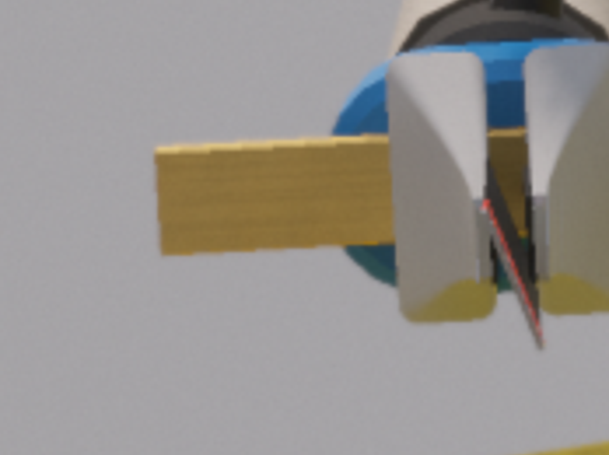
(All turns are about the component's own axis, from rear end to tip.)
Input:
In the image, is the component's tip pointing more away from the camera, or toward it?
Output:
Toward
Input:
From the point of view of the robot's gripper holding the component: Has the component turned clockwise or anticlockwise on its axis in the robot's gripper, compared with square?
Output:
Clockwise
